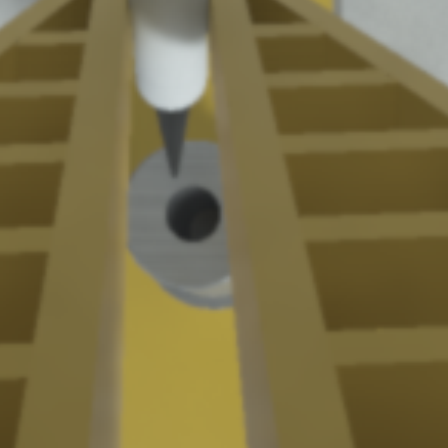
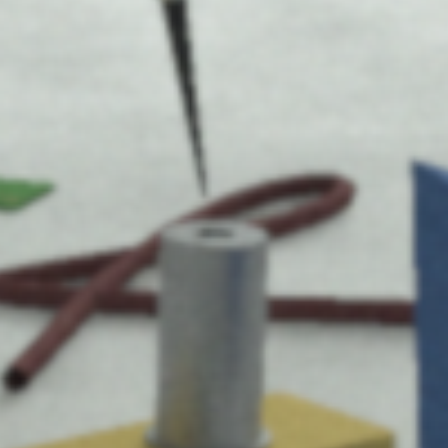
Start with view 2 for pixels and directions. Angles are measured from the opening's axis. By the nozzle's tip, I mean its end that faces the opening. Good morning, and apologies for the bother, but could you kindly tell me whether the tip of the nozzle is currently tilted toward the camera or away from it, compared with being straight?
Away
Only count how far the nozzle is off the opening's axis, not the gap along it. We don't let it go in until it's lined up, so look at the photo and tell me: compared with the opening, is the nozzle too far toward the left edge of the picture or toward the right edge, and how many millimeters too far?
Toward the left edge, 2.2 mm
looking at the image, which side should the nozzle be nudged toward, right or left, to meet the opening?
right
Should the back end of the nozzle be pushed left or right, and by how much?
Right, 11°
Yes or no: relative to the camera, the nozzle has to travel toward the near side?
No
